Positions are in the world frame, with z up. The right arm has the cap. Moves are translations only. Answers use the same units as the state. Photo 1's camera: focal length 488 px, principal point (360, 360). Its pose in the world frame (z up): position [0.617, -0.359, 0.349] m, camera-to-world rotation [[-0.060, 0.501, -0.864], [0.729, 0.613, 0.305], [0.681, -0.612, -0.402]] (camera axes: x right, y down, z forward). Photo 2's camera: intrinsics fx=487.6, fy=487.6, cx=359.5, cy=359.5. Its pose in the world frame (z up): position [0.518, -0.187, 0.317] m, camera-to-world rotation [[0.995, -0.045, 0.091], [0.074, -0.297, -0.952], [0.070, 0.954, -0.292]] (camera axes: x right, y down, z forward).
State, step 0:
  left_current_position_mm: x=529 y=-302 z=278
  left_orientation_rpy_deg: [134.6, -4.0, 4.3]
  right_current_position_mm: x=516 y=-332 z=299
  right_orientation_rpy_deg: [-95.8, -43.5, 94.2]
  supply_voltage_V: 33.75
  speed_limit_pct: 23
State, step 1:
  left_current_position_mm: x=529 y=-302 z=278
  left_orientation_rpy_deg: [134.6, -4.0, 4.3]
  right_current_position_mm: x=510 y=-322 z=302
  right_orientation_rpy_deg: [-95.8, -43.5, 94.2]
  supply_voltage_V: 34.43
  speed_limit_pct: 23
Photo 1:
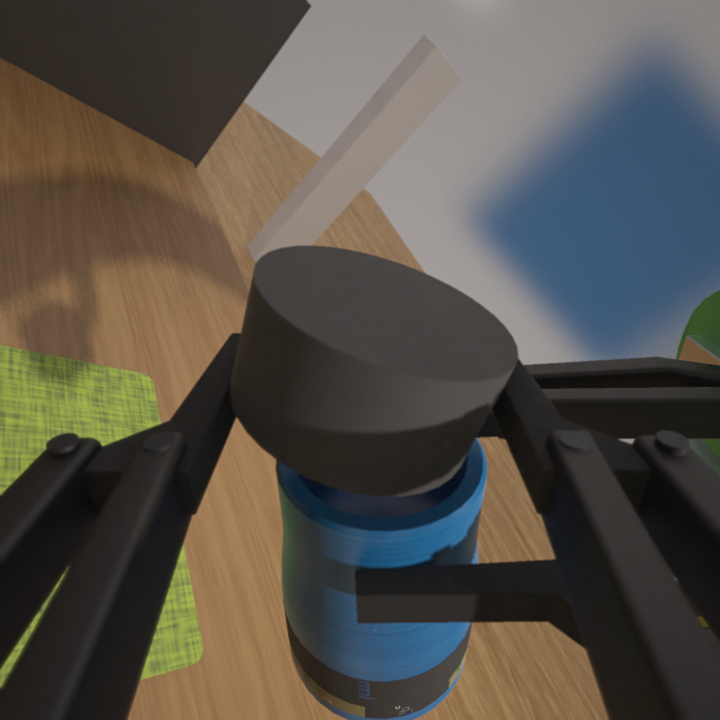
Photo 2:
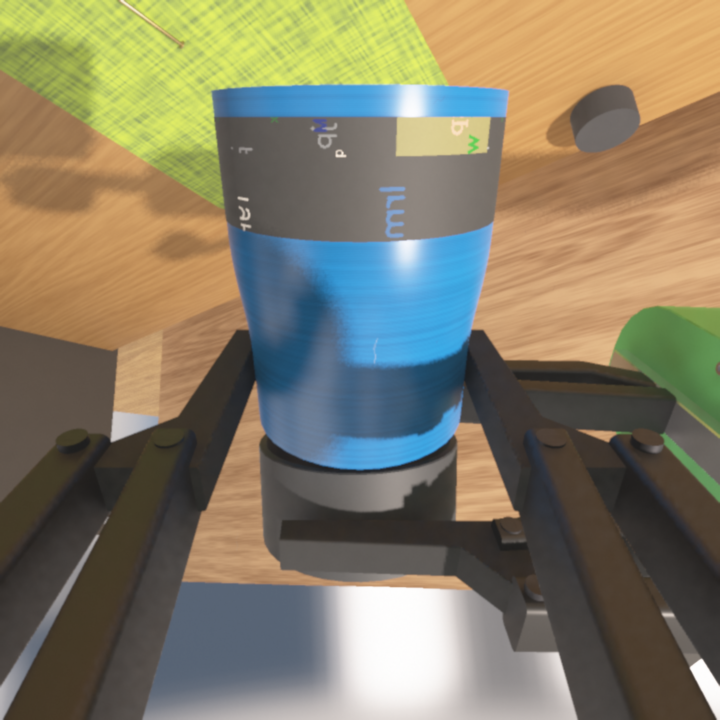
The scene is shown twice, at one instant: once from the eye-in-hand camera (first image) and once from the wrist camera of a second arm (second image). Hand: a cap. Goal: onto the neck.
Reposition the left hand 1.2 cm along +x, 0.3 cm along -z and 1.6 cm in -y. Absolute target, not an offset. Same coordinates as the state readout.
x=541 y=-318 z=275
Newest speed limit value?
23%
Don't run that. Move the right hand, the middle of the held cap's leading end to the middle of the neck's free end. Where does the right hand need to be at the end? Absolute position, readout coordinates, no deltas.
x=510 y=-308 z=297
